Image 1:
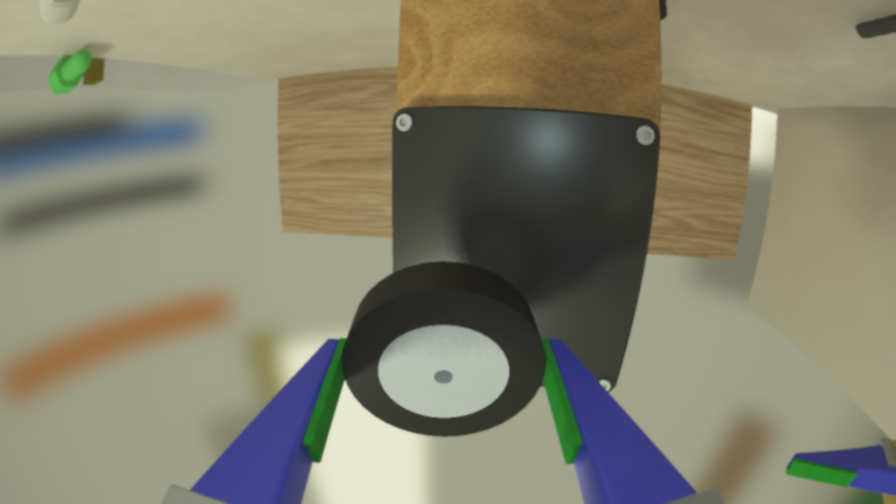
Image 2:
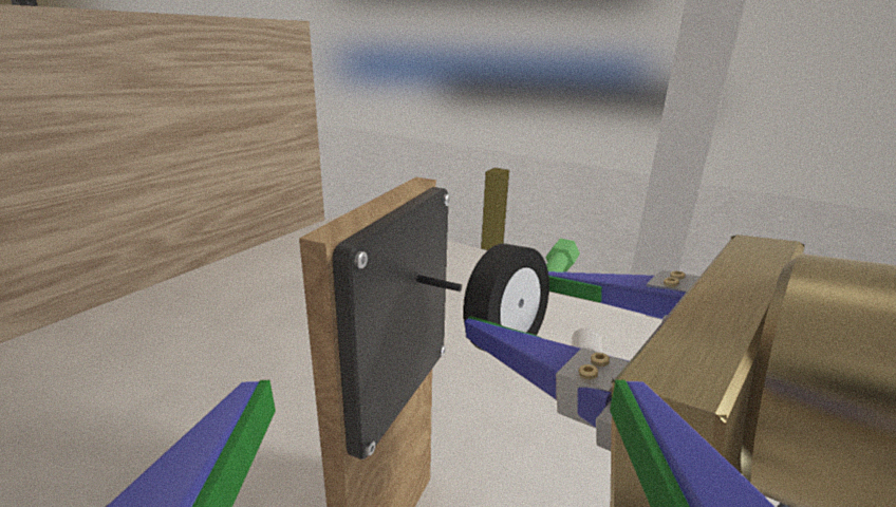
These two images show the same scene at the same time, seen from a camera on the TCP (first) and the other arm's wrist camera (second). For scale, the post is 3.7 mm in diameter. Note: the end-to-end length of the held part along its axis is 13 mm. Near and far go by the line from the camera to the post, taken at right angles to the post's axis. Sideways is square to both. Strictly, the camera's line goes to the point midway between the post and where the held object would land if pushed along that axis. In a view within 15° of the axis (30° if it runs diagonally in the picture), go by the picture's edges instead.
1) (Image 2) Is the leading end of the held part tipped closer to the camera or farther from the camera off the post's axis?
Farther
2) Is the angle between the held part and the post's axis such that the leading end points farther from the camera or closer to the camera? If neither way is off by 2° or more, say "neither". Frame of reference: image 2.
Farther
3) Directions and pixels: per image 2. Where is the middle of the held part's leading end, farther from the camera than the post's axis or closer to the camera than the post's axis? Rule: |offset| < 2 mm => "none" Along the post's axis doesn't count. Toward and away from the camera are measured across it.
Farther
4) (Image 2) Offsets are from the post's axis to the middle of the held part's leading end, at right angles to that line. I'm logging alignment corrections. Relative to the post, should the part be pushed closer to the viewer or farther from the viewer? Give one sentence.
It should be pushed closer to the viewer.
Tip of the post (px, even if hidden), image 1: (469, 324)
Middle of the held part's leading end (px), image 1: (444, 341)
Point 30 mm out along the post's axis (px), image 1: (436, 382)
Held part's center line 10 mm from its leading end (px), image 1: (443, 367)
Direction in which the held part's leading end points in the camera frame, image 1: [0.00, -0.42, 0.91]
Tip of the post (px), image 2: (460, 288)
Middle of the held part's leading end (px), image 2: (495, 297)
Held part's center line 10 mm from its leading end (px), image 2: (515, 301)
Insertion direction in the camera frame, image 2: [-0.92, -0.18, 0.34]
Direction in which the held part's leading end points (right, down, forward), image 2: [-0.76, -0.15, 0.64]
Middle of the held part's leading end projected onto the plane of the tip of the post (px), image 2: (463, 289)
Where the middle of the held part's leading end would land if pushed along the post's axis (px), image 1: (460, 316)
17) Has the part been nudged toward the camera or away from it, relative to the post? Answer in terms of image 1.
Toward it
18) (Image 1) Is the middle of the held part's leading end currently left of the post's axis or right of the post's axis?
Left
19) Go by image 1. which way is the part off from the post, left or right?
left
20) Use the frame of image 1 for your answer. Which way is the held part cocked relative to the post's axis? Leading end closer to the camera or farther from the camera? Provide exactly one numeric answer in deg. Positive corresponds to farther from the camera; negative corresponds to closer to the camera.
0
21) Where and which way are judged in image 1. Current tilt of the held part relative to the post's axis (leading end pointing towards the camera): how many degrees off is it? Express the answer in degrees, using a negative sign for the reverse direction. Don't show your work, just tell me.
0
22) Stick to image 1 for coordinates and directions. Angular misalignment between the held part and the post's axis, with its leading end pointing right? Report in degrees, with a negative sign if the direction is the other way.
-19
